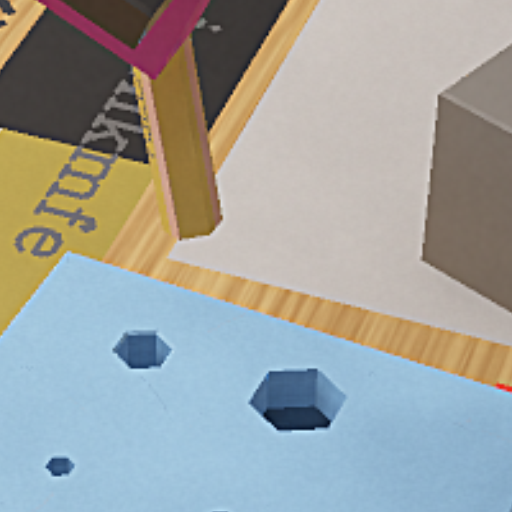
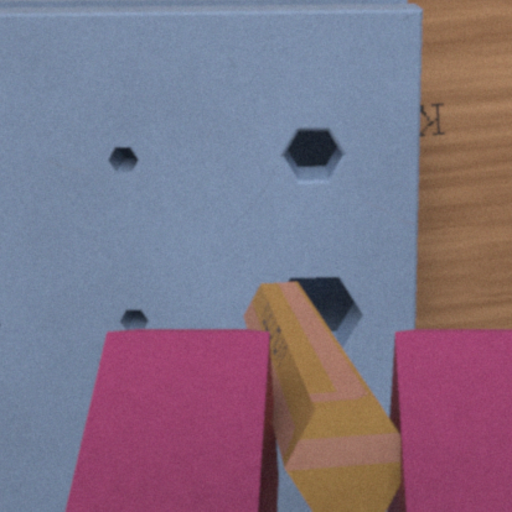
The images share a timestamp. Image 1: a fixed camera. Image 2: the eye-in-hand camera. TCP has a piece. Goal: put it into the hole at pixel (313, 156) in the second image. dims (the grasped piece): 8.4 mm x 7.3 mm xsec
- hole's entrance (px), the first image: (143, 349)
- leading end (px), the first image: (192, 224)
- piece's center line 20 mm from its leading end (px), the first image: (168, 94)
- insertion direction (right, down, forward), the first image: [-0.03, 0.70, 0.71]
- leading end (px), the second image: (279, 313)
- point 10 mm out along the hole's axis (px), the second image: (316, 175)
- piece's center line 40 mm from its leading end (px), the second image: (328, 418)
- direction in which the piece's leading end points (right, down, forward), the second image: [-0.14, -0.05, 0.99]
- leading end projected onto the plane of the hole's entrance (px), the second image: (279, 224)
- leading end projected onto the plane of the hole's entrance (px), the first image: (191, 390)
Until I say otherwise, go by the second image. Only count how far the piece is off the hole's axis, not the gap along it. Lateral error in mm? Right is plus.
-5.6 mm
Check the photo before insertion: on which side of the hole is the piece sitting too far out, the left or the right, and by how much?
The left, 5.6 mm
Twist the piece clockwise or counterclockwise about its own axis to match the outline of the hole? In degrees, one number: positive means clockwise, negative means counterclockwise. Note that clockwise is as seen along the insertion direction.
0.0
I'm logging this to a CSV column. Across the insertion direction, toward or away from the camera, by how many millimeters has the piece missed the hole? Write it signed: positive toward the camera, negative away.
-10.0
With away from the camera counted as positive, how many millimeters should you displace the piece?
-10.0 mm
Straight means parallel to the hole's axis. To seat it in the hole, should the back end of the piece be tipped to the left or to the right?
left
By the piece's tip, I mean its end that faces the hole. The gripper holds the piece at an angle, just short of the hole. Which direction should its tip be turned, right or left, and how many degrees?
Right, 5.9 degrees
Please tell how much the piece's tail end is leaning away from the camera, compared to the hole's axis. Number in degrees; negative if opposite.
-13.0
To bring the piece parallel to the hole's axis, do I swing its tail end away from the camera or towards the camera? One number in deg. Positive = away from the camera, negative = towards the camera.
13.0
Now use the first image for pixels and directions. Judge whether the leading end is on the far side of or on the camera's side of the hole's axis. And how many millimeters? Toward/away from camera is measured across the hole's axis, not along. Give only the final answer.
camera's side, 9.0 mm
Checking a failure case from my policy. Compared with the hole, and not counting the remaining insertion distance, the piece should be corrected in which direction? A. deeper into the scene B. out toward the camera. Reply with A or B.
A
